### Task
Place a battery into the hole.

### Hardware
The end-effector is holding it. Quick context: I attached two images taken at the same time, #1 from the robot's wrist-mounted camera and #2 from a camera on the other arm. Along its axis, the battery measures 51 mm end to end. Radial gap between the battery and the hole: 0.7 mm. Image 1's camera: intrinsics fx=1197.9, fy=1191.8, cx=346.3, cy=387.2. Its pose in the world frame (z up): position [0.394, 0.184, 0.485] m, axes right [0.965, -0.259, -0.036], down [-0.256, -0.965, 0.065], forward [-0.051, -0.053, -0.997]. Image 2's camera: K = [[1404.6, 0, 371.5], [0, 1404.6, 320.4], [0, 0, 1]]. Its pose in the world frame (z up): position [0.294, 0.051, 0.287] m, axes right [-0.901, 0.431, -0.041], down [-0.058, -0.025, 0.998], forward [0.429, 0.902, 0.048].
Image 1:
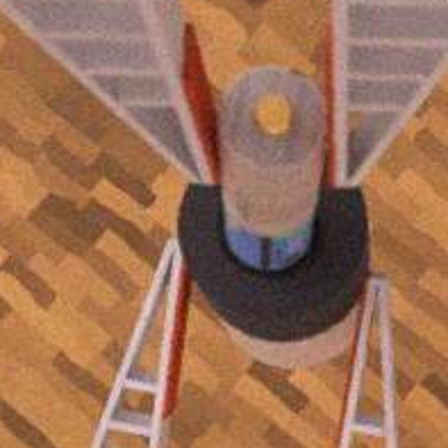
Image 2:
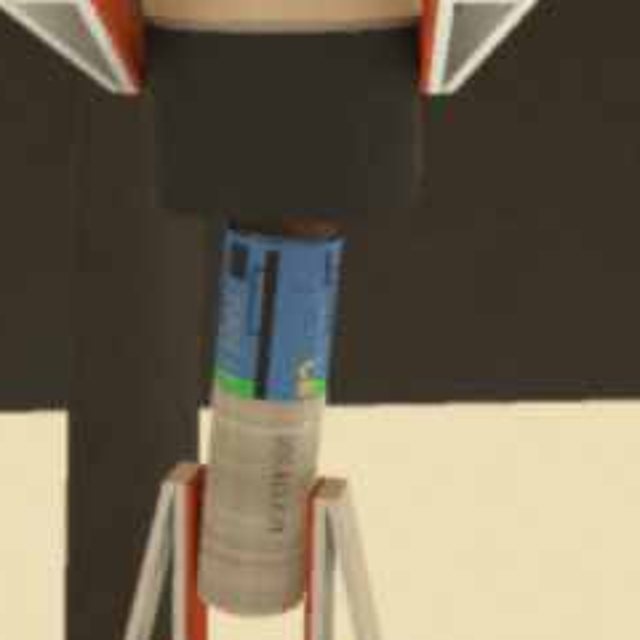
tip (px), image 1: (268, 229)
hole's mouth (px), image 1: (272, 225)
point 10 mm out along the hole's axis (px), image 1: (266, 207)
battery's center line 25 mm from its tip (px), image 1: (270, 180)
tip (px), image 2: (285, 227)
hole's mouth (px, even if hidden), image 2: (286, 197)
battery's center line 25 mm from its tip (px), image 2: (267, 417)
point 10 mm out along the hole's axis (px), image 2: (287, 276)
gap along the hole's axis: 3 mm
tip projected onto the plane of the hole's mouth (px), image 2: (284, 199)
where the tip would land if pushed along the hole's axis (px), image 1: (270, 234)
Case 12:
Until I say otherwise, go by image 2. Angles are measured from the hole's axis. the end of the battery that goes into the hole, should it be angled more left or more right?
left
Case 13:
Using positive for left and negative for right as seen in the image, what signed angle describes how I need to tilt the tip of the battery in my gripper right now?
6°
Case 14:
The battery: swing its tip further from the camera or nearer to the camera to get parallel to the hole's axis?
further
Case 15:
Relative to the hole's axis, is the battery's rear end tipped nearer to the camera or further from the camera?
further
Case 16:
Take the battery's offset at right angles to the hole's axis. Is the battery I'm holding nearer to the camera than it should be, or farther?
It's nearer than it should be.
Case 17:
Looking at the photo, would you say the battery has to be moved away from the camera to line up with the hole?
Yes
